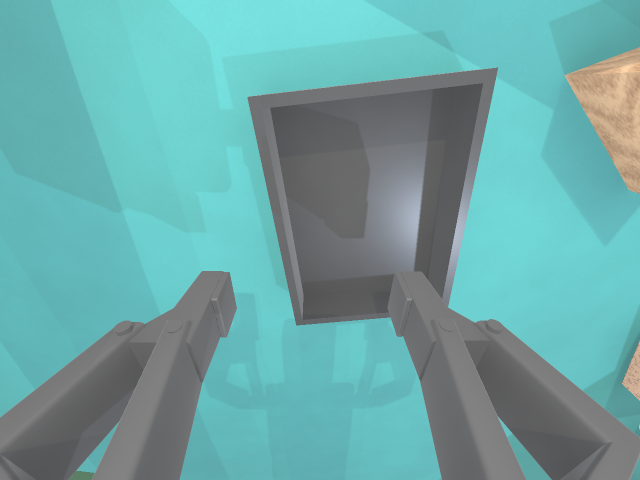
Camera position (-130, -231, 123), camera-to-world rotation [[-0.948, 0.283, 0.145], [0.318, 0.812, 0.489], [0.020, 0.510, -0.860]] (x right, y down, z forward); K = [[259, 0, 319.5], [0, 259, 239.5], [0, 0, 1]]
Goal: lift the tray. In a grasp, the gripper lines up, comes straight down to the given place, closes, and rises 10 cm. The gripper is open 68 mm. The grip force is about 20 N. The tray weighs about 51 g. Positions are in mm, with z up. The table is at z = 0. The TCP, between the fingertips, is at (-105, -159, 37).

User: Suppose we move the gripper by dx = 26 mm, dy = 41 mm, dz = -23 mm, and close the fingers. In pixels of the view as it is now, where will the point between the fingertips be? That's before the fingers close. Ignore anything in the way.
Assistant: (294, 324)

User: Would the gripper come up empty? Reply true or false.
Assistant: true

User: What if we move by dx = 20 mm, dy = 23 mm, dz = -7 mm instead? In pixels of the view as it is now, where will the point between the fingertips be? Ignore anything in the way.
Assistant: (290, 324)

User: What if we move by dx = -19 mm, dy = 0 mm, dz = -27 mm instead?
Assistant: (348, 245)

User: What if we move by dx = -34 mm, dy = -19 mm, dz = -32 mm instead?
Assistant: (367, 199)

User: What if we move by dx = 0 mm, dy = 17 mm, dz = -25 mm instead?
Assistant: (323, 281)
